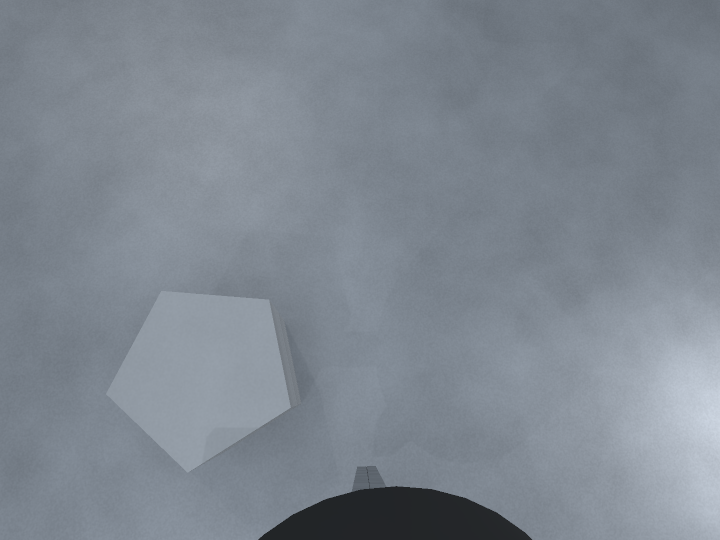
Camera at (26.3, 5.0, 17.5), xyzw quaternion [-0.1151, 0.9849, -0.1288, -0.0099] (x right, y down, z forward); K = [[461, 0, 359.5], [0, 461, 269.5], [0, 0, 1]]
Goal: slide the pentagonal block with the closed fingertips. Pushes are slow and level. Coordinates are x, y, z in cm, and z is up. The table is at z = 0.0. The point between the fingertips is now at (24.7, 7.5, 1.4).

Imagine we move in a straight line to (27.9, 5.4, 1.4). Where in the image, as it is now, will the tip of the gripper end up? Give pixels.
(287, 389)

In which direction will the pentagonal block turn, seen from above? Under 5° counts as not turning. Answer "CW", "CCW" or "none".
CCW

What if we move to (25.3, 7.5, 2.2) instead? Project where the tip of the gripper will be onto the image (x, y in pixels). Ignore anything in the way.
(350, 480)
